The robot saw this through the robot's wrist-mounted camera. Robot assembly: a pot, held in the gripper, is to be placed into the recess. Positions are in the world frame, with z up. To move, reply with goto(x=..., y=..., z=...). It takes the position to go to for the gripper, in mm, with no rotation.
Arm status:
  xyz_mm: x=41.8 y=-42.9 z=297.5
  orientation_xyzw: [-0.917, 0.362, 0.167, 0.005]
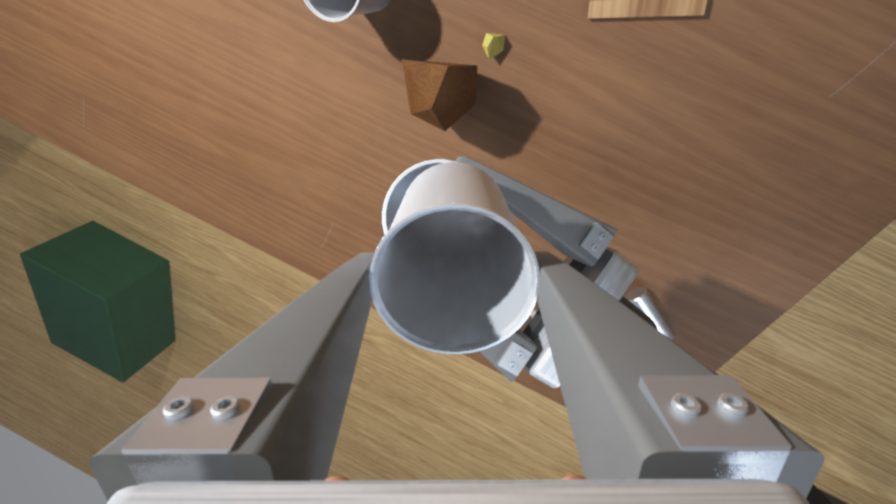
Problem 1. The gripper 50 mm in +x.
goto(x=91.8, y=-42.9, z=297.5)
